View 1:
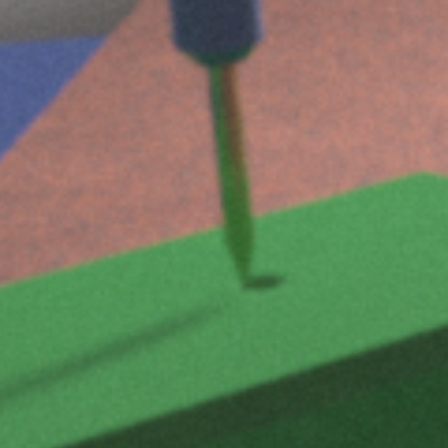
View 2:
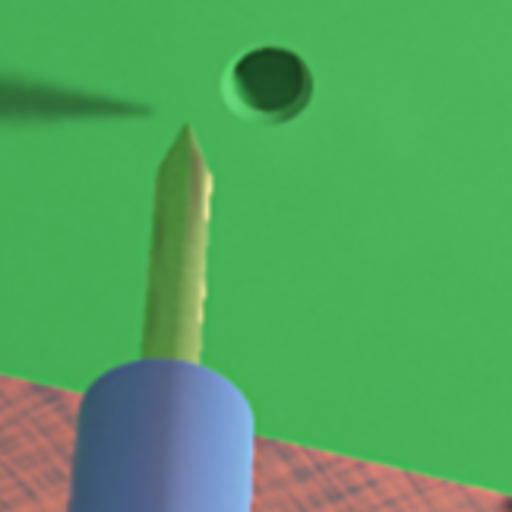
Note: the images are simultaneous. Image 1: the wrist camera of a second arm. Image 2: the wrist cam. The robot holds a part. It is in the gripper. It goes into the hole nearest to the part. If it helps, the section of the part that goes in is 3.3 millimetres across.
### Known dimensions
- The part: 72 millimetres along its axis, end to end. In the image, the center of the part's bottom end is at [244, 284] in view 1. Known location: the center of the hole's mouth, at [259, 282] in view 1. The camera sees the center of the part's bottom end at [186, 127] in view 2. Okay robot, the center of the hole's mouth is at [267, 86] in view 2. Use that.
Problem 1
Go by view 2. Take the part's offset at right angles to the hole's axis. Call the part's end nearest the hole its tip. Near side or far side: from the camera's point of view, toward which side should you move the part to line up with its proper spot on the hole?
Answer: Near side
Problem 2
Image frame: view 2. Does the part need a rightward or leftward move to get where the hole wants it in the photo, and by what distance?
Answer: Rightward, 4.8 mm
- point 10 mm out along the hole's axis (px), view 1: [250, 189]
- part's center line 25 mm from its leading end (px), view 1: [219, 47]
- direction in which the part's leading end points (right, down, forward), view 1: [0.10, 0.99, 0.08]
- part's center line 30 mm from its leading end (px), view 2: [160, 485]
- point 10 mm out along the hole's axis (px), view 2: [266, 192]
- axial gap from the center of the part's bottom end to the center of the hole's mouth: 1.3 mm
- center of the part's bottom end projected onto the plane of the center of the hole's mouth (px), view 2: [187, 113]
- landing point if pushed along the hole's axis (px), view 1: [246, 297]
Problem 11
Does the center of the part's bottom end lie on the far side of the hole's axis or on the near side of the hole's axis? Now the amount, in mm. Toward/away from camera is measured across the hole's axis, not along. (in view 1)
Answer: near side, 5.1 mm
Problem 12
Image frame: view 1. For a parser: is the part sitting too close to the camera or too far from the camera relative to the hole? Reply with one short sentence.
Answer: It is too close to the camera.
